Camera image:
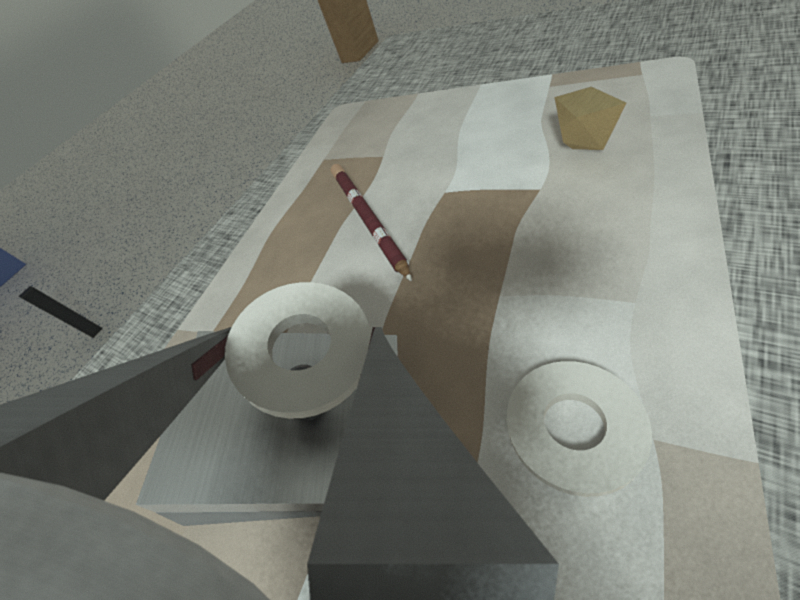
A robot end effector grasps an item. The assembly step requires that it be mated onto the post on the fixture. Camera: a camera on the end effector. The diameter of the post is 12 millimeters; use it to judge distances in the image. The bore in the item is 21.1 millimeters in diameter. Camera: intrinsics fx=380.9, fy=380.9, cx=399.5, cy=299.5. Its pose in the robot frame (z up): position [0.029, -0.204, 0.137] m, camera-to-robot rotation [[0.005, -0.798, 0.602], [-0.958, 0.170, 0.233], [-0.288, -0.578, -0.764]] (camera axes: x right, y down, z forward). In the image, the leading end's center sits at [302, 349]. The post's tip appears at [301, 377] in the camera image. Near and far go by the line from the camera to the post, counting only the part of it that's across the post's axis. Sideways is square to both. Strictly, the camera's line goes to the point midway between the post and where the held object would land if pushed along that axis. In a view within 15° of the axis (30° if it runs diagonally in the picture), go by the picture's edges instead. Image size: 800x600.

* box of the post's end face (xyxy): [289, 366, 313, 388]
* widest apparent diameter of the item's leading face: 142 px
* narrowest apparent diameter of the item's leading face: 122 px
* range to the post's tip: 13.7 cm
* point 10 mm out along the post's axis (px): [296, 363]
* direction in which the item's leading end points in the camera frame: [-0.04, 0.53, 0.85]
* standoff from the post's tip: 2.5 mm
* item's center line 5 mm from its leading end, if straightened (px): [301, 342]
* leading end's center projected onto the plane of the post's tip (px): [303, 353]

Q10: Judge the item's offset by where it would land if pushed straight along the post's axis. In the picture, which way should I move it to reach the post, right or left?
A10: left

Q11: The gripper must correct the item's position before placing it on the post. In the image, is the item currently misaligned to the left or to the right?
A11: To the right

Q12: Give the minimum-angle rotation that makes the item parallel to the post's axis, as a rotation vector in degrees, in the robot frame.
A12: [2, 5, 2]

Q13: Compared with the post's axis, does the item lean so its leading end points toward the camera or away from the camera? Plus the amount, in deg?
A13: away, 4.4°

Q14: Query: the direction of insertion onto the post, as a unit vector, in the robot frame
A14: [-0.01, 0.35, -0.94]

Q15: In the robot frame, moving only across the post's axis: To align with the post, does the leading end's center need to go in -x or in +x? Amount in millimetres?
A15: -x, 9.4 mm

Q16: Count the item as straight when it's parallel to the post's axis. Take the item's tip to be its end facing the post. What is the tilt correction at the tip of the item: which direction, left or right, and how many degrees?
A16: Left, 3.8°

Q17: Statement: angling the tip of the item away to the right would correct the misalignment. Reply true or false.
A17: false

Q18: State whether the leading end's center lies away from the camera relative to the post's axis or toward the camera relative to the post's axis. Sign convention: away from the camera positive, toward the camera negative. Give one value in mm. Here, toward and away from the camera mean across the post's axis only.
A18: +8.9

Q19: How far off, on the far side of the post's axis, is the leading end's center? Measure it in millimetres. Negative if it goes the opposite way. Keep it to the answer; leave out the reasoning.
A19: +8.9
